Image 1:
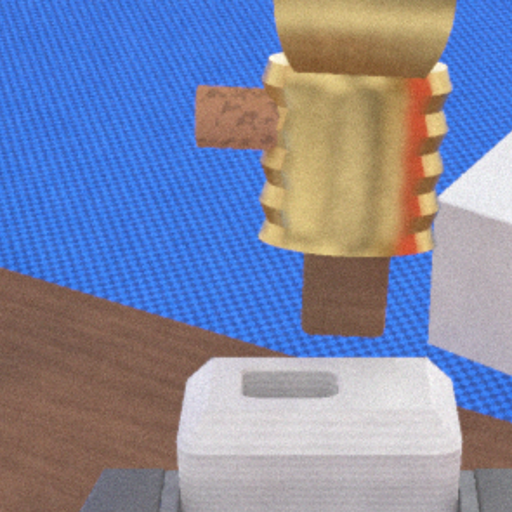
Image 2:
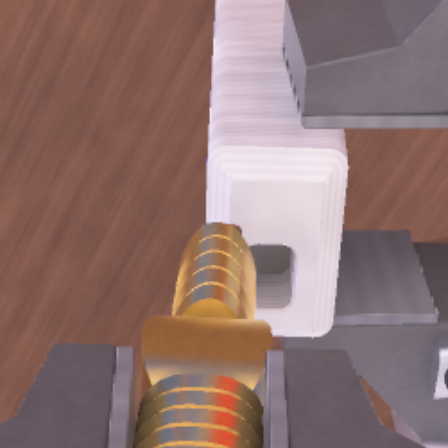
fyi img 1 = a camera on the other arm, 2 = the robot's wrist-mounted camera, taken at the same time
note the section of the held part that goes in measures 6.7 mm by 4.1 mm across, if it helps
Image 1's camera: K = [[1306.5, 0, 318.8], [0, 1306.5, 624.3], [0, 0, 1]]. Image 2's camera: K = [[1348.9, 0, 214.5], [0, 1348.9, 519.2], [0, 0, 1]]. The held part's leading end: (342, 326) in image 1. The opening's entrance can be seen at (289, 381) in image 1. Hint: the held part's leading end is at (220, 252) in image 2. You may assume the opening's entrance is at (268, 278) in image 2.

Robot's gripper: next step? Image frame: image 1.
Swing the held part's back end 3° left, pivoting on its tip. Shift the held part 4.2 mm left and 5.0 mm towards the camera. Then slide it straight in.
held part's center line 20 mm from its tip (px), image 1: (358, 62)
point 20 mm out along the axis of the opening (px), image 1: (285, 119)
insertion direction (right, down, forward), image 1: [0.00, 0.79, 0.61]
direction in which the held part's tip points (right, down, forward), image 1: [-0.05, 0.81, 0.58]
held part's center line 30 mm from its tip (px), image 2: (201, 429)
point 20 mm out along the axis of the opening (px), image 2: (270, 396)
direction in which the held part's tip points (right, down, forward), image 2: [0.05, -0.63, 0.77]
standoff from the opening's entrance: 2.3 mm
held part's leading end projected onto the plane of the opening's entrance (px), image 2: (220, 240)
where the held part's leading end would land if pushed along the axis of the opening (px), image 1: (342, 353)
